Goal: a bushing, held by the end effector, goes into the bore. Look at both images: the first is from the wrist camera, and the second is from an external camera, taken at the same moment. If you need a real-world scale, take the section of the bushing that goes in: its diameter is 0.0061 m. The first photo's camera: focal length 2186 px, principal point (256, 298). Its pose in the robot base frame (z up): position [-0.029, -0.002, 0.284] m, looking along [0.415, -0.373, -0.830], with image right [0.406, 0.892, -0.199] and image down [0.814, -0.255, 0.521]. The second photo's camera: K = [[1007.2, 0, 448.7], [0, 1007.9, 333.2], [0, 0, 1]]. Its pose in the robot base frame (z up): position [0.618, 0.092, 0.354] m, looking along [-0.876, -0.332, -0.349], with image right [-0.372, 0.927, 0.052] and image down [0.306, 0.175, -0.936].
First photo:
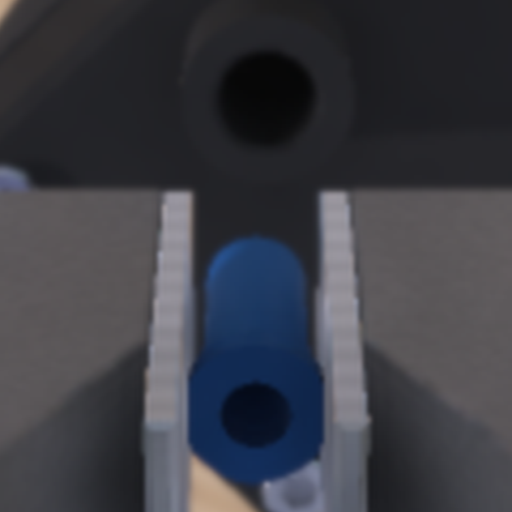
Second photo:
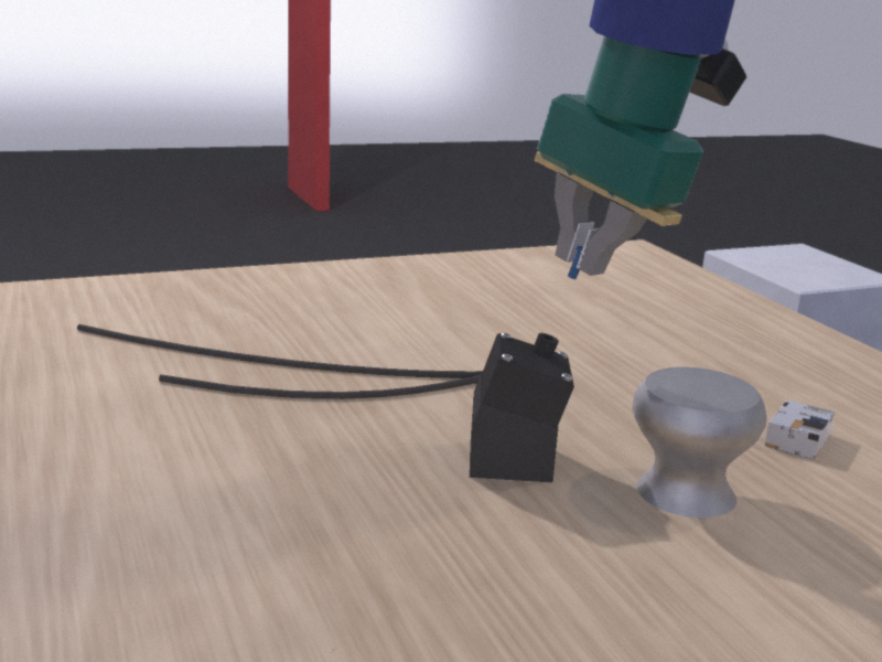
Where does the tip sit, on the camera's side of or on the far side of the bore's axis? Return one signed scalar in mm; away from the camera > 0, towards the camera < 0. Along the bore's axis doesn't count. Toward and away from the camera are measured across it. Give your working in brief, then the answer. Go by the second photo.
The second photo: tip at (571, 277), bore at (548, 337)
The first photo: tip at (256, 283), bore at (267, 100)
Let g be the gap along the axis, d the offset away from the second photo's camera, and s the offset to the right in the second photo
s ≈ -0.6 mm
In the second photo it looks 40.4 mm out along the axis: 0.95 g + 0.31 d = 40.4
In the first photo it looks 11.3 mm out along the axis: 0.28 g - 0.82 d - 0.51 s = 11.3
Solving: g = 42.2 mm, d = 1.0 mm
=> 1.0
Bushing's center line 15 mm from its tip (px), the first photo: (255, 378)
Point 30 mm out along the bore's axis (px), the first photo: (269, 223)
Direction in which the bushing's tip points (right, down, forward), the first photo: [0.00, -0.36, 0.93]
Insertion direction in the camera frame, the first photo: [0.00, -0.36, 0.93]
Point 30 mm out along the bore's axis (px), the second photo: (565, 295)
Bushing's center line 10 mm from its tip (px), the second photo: (577, 263)
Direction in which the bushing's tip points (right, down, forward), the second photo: [-0.32, 0.88, 0.34]
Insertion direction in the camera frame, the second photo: [-0.32, 0.88, 0.34]
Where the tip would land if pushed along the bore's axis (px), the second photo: (547, 337)
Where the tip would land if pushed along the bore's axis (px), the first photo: (256, 97)
